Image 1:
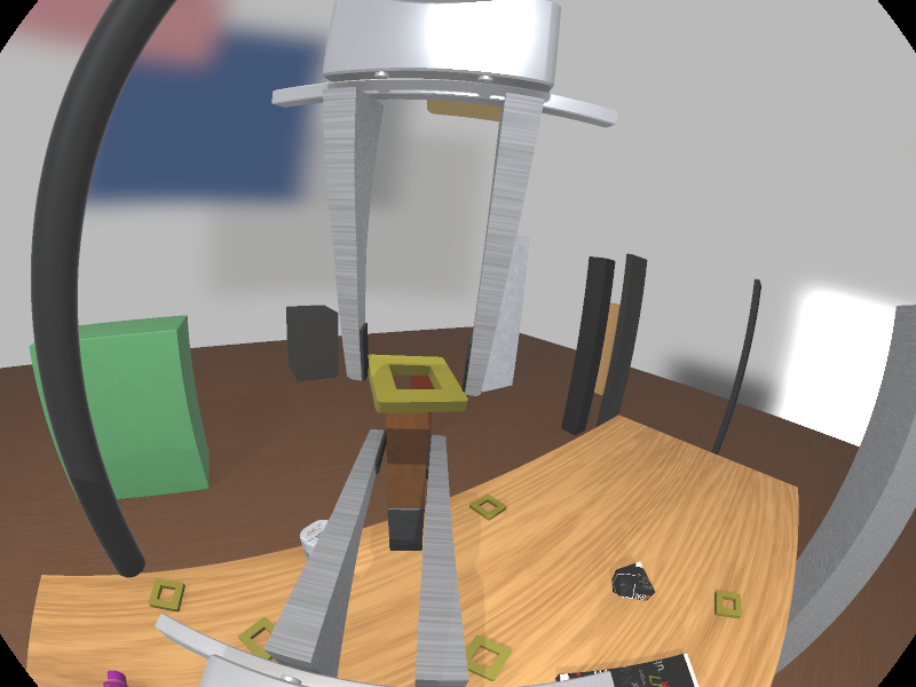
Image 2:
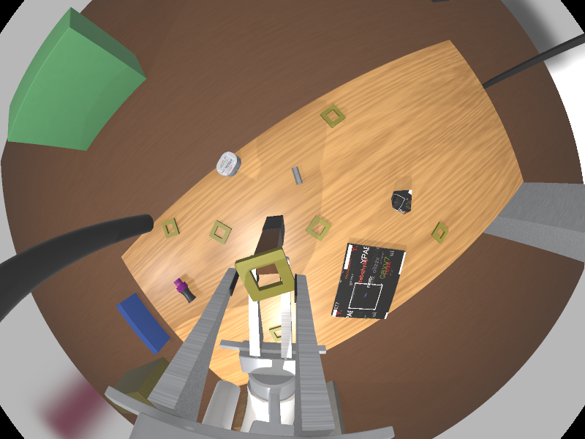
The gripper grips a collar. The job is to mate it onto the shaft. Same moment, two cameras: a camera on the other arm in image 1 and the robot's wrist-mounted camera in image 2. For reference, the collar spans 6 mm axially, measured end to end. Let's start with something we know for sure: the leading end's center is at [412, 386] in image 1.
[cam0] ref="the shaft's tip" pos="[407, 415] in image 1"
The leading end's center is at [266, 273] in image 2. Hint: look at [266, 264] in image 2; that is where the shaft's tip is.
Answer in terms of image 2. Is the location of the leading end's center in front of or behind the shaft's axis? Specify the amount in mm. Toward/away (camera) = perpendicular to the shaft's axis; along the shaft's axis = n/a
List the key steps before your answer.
Image 2: leading end at [266, 273], shaft at [266, 264]
Image 1: leading end at [412, 386], shaft at [407, 415]
Let g be the gap along the axis, d the offset away from image 2's camera, and s the offset to the right in image 2
s ≈ 1.6 mm
In image 2 it looks 7.3 mm out along the axis: 0.51 g + 0.86 d - 0.01 s = 7.3
In image 1 it looks 13.3 mm out along the axis: 0.79 g - 0.58 d - 0.18 s = 13.3
Solving: g = 16.3 mm, d = -1.2 mm
=> 1.2 mm in front

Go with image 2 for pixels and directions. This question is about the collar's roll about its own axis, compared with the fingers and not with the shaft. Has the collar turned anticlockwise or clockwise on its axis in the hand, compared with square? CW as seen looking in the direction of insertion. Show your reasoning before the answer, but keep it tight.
Across its leading end, its midline runs from [244, 280] to [289, 266]
Square in the fingers, that would run from [242, 272] to [290, 274]
So it's rolled about 23° anticlockwise
=> Anticlockwise

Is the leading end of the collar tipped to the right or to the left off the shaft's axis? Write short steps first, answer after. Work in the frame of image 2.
Leading end at [266, 273]
10 mm back along its center line: [266, 280]
If it were straight, that would be at [265, 280]
The difference has a component of 1.3 px to the right
At about 1.32 px/mm, that's 1.3 / 1.32 = 1.0 mm
Its tail end leans asin(1.0 / 10) = 6° that way, so its leading end points to the left
=> Left

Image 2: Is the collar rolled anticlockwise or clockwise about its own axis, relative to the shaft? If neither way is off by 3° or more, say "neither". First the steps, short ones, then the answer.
Across its leading end, its midline runs from [244, 280] to [289, 266]
Matched to the shaft, that would run from [242, 276] to [290, 270]
So it's rolled about 11° anticlockwise
=> Anticlockwise

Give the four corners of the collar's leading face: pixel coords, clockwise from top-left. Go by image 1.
[366, 364], [440, 366], [466, 411], [376, 413]

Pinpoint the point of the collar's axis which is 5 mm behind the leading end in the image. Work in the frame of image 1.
[414, 377]

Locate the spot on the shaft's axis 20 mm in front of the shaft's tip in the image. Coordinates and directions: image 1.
[408, 380]

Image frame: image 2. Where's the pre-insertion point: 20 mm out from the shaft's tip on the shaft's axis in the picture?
[263, 277]

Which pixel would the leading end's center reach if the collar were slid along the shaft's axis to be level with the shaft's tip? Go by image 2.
[268, 263]

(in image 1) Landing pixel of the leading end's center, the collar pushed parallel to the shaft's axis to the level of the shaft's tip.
[411, 415]
